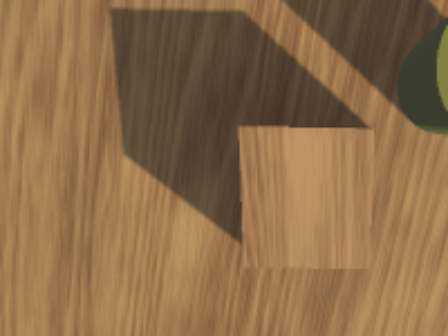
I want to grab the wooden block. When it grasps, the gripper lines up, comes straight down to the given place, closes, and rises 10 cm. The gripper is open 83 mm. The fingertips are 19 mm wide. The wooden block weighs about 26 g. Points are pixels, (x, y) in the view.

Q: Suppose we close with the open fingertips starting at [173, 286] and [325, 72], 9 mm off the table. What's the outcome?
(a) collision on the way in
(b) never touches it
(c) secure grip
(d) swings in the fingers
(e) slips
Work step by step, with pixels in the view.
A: Way in: clear.
The fingers overlap it by 19 mm from their tips.
They meet a corner or a slope.
That's too steep for friction to hold.
Answer: e
